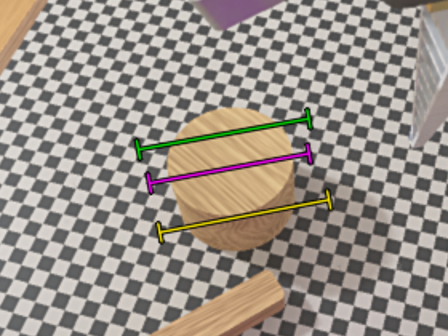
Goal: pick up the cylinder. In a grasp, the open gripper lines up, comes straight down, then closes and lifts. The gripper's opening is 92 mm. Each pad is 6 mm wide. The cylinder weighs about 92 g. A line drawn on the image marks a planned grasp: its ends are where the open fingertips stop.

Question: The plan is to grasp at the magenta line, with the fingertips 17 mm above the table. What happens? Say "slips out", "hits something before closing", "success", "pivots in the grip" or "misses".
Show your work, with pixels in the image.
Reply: Open fingertips: [149, 183] and [308, 153]
Way in: clear.
The fingers overlap it by 26 mm from their tips.
Width at the pads: 64 mm
Once gripped, the pads press on it about 10° from head-on.
Weight: about 92 g
Center of mass: [233, 179], 10 mm horizontally from the middle of where it's gripped
The pads can hold that.
Answer: success
